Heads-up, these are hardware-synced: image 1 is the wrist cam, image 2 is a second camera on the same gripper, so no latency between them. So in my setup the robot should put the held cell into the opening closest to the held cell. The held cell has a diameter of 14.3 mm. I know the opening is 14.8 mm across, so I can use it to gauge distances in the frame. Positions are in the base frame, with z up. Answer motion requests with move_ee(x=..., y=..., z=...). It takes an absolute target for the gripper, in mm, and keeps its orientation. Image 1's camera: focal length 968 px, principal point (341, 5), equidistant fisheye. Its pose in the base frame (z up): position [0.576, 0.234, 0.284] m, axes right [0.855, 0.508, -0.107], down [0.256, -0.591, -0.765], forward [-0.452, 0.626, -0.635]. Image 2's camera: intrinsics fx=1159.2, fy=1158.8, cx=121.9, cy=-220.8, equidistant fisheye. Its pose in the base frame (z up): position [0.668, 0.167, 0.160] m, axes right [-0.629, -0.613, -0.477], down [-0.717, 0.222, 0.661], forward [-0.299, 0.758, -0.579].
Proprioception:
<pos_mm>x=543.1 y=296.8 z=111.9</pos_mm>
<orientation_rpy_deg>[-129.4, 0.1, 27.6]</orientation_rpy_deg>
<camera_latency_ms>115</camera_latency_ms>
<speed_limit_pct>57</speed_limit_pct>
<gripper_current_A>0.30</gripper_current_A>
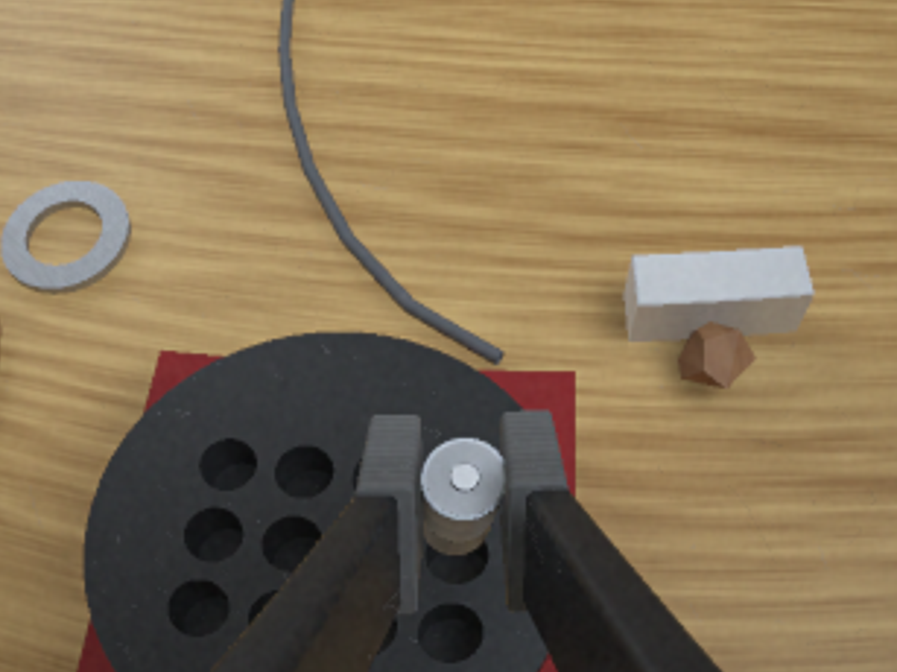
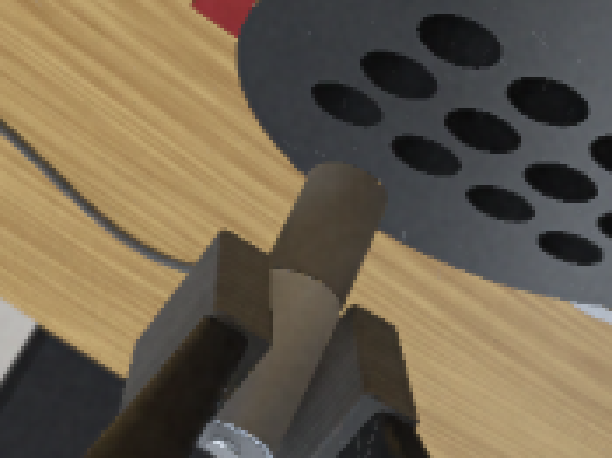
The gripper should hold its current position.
move_ee(x=543.1, y=296.8, z=111.9)
